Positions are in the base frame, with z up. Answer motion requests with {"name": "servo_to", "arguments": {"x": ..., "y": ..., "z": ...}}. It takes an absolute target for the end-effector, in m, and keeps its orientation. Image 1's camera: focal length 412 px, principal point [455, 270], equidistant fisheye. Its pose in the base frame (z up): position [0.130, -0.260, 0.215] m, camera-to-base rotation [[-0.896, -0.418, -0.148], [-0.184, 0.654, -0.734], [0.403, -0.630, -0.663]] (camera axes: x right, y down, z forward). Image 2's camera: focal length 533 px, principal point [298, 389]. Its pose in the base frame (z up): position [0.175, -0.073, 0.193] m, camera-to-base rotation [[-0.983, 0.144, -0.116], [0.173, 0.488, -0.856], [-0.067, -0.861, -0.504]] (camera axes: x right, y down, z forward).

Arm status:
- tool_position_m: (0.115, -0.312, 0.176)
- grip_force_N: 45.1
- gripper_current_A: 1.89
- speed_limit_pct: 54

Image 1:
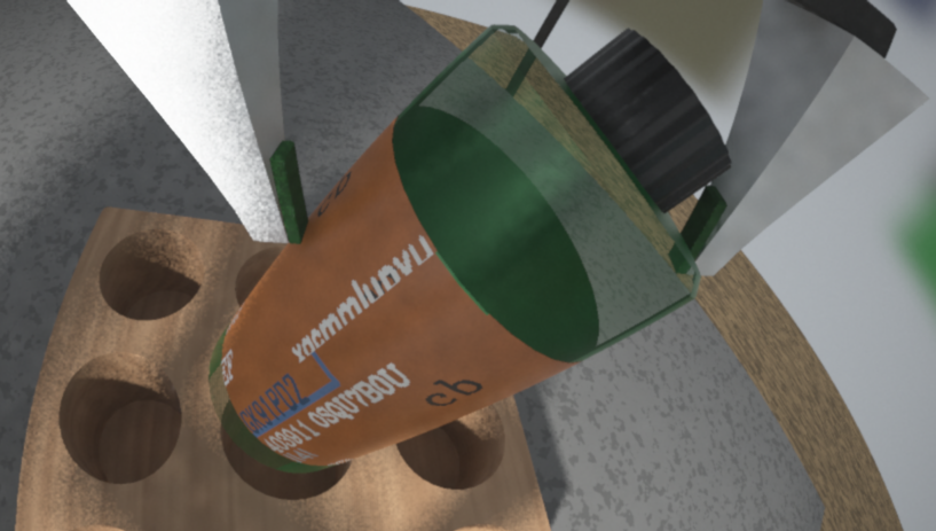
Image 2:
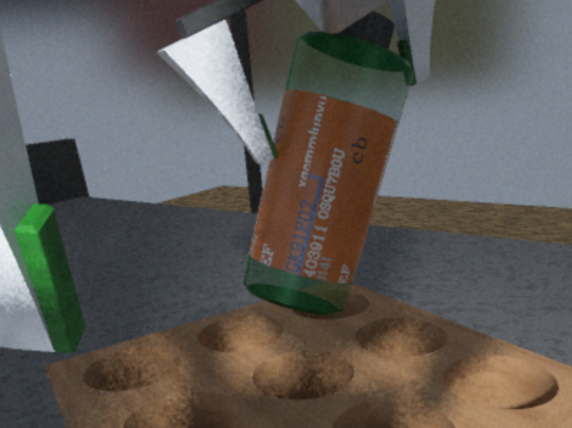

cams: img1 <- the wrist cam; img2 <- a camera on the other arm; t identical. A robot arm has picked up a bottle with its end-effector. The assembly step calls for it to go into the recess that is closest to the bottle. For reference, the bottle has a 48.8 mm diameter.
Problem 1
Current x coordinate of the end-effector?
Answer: 0.115 m
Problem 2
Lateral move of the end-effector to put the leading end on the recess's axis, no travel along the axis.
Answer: {"name": "servo_to", "arguments": {"x": 0.113, "y": -0.313, "z": 0.176}}
